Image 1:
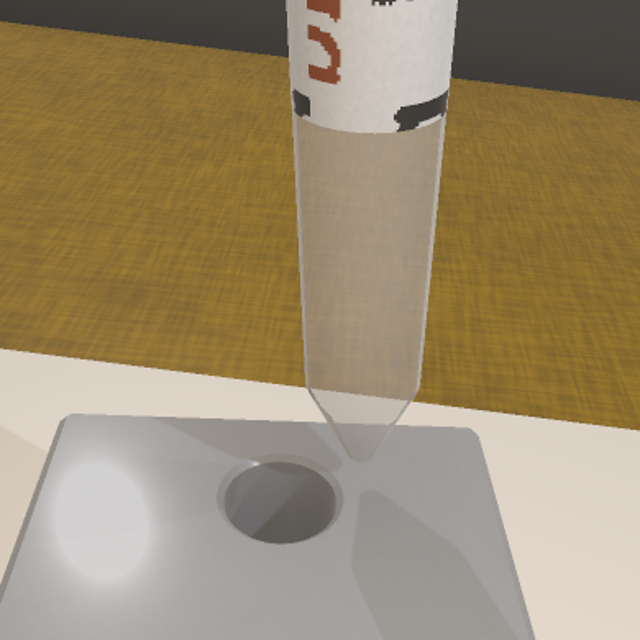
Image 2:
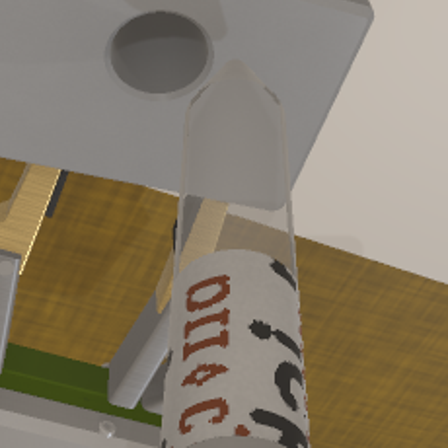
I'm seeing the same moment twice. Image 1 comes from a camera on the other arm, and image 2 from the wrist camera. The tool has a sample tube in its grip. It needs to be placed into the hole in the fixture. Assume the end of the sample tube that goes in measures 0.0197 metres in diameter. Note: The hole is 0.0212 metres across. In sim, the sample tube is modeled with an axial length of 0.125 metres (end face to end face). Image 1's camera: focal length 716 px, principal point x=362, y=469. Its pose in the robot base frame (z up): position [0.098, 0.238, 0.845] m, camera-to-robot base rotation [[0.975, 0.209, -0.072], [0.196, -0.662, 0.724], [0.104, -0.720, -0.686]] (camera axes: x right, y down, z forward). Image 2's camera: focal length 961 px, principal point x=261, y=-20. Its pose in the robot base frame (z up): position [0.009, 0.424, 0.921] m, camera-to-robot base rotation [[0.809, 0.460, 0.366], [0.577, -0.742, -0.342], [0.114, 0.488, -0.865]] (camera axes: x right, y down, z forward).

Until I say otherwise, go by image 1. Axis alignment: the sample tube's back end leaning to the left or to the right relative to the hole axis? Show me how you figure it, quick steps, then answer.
Tip at x=360, y=452
50 mm back along its center line: x=367, y=195
If it were straight, that would be at x=397, y=191
The difference has a component of 30.0 px to the left
At about 7.13 px/mm, that's 30.0 / 7.13 = 4.2 mm
Its back end leans asin(4.2 / 50) = 5° that way, so its tip points to the right
Answer: left
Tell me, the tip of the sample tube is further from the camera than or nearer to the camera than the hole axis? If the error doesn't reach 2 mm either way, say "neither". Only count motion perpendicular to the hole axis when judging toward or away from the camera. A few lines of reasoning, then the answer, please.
Image 1: tip at x=360, y=452, hole at x=280, y=496
Image 2: tip at x=235, y=69, hole at x=159, y=56
Let g be the gap along the axis, d the offset away from image 1's camera, and s the offset to the right in image 1
s ≈ 14.2 mm
In image 1 it looks 8.7 mm out along the axis: 0.69 g + 0.72 d - 0.05 s = 8.7
In image 2 it looks 3.3 mm out along the axis: 0.56 g - 0.76 d + 0.34 s = 3.3
Solving: g = 6.5 mm, d = 6.8 mm
Answer: further
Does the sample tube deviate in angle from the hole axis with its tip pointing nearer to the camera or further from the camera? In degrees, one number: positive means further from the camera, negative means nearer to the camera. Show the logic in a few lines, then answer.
Tip at x=360, y=452
50 mm back along its center line: x=367, y=195
If it were straight, that would be at x=397, y=191
The difference has a component of 5.1 px nearer to the camera
At about 2.92 px/mm, that's 5.1 / 2.92 = 1.7 mm
Its back end leans asin(1.7 / 50) = 2° that way, so its tip points further from the camera
Answer: 2
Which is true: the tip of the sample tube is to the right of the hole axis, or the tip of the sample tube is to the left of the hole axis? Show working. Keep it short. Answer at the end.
Tip at x=360, y=452, hole at x=280, y=496
Gap along the axis ≈ 6.6 mm
Pushed straight in, it lands at x=357, y=477
Its miss has a component of 74.6 px to the right
Scale that way ≈ 5.24 px/mm
Offset = 74.6 / 5.24 = 14.2 mm
Answer: right
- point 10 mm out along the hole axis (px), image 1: x=282, y=457
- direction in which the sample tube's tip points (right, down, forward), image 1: [-0.02, 0.70, 0.71]
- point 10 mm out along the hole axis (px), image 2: x=160, y=83
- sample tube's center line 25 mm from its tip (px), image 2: x=235, y=144
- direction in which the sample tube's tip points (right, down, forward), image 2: [-0.02, -0.49, 0.87]
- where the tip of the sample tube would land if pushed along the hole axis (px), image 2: x=232, y=51
